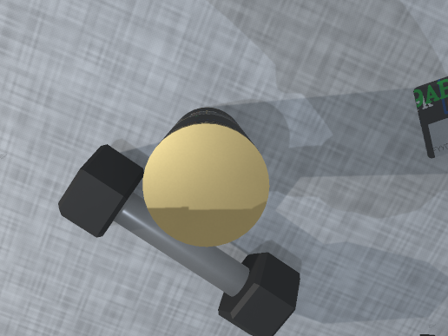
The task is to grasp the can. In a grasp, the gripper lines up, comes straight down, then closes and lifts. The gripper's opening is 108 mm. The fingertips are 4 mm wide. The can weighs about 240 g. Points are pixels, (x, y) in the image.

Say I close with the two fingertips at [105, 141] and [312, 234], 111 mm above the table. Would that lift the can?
Yes.
